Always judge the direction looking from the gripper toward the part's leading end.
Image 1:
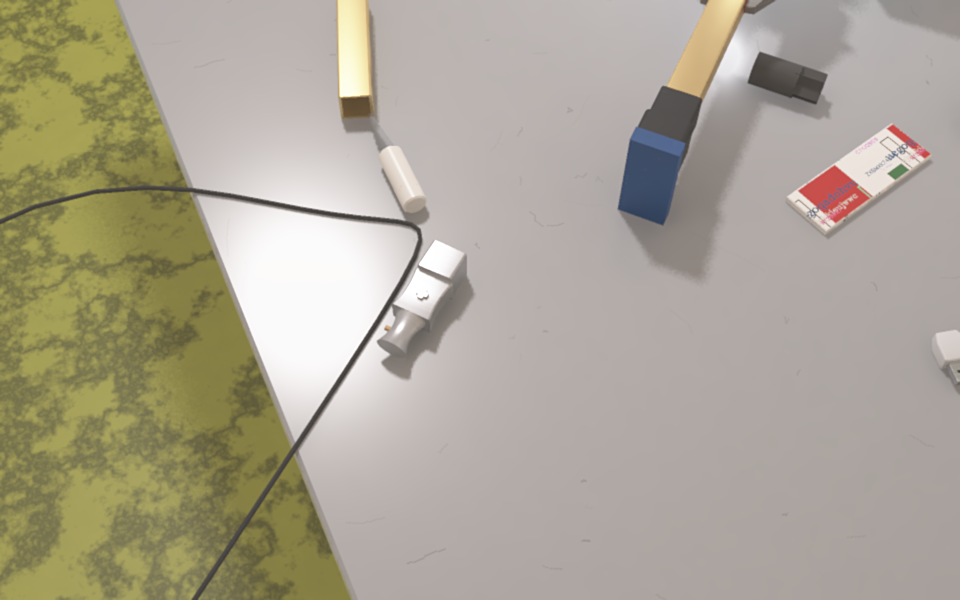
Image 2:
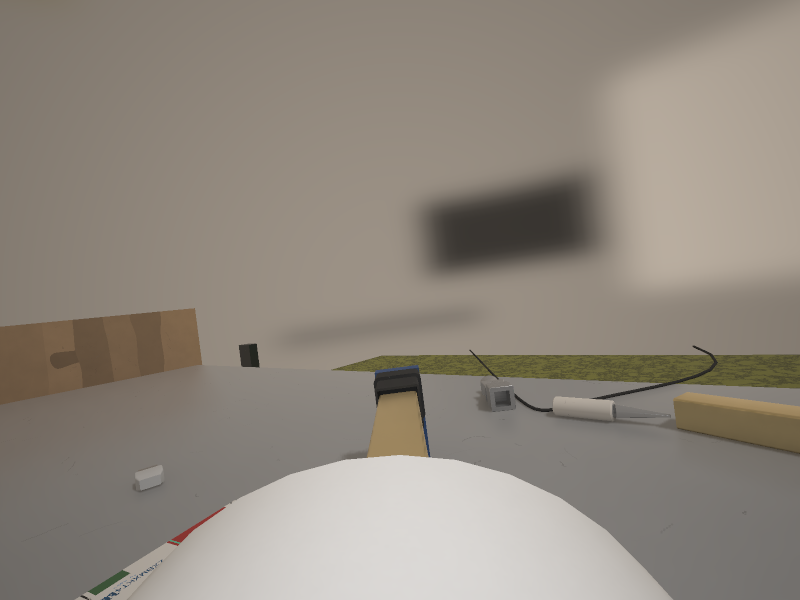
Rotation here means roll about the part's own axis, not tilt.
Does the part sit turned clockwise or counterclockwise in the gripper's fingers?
counterclockwise

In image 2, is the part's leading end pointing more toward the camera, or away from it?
away
